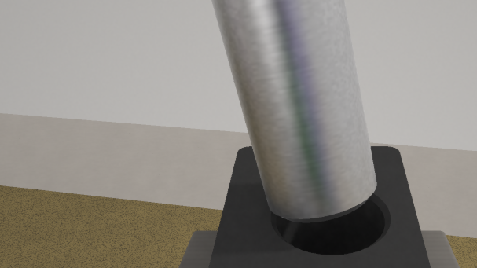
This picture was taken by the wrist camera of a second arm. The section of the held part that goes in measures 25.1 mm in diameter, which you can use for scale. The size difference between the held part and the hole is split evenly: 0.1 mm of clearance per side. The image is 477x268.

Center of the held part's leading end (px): (323, 200)
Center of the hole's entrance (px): (330, 215)
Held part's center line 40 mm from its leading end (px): (283, 19)
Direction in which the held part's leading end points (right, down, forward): [0.21, 0.89, 0.41]
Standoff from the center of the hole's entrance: 3.3 mm
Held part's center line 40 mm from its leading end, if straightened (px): (325, 22)
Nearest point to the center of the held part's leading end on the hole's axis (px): (330, 203)
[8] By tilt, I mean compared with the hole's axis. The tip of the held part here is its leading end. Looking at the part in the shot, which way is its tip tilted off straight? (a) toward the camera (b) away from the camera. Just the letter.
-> a
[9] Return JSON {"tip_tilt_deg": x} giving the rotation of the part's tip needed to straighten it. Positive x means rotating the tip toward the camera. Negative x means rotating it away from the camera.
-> {"tip_tilt_deg": -11}
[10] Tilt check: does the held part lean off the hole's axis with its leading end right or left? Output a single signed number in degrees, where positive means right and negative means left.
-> 12
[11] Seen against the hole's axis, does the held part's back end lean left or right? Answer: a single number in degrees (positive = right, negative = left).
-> -12
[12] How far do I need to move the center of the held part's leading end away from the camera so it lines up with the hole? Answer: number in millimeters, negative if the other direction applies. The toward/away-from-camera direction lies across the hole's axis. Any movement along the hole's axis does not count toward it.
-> -1.2
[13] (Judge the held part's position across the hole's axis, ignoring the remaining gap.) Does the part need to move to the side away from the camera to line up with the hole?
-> No
